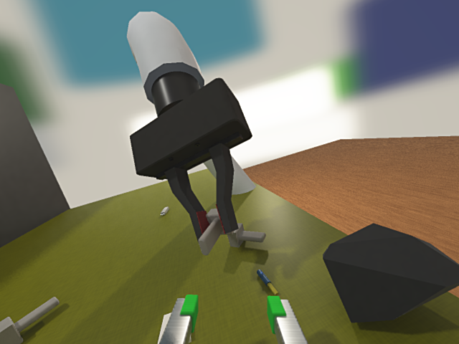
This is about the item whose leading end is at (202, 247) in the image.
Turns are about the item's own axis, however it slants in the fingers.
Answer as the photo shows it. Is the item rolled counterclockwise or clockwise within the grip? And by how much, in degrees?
Clockwise, 13°

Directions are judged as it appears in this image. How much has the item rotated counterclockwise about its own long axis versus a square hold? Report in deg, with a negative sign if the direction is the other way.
-13

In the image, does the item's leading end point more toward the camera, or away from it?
Toward

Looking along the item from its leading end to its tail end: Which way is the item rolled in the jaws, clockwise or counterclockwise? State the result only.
Clockwise

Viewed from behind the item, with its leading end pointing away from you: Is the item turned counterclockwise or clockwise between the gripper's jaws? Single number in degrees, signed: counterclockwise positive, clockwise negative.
13
